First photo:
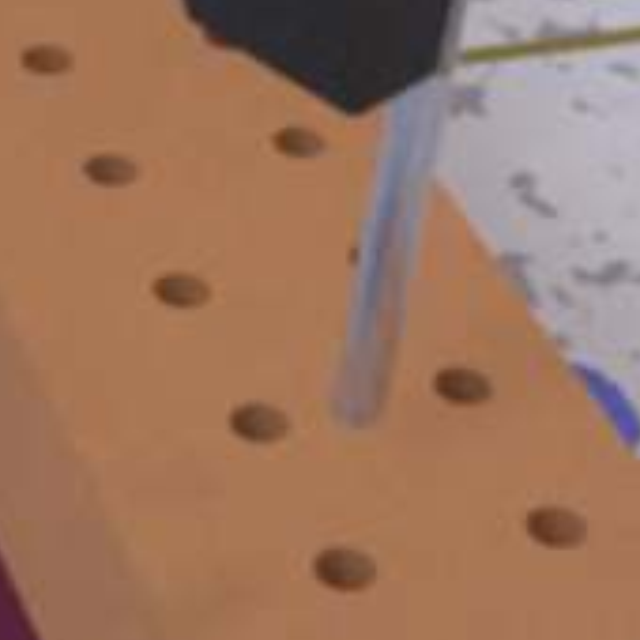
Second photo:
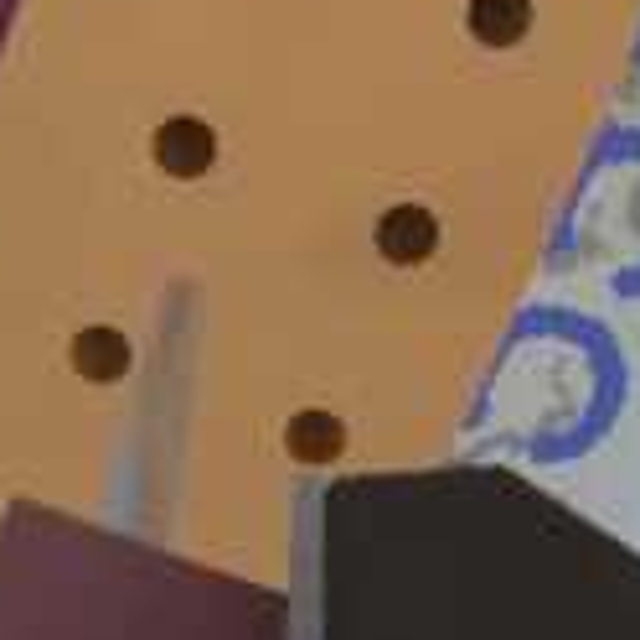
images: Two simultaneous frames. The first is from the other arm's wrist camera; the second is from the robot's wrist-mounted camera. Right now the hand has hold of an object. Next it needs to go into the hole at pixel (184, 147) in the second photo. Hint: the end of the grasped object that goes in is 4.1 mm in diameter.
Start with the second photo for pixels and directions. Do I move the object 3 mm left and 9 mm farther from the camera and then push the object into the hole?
Not yet. That move goes the wrong way. Tilt the object's tail end 2 degrees closer to the camera, pivoting on its tip. Move the object 3 mm left and 9 mm closer to the camera. Then guide it straight in.
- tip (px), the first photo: (357, 410)
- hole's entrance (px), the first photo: (259, 422)
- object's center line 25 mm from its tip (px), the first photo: (410, 138)
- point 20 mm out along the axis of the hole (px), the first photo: (284, 211)
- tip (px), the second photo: (183, 302)
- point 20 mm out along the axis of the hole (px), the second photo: (156, 228)
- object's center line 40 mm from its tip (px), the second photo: (118, 622)
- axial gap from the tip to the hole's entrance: 7 mm
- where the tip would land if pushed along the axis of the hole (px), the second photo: (191, 270)
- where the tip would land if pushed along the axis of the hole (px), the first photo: (346, 483)
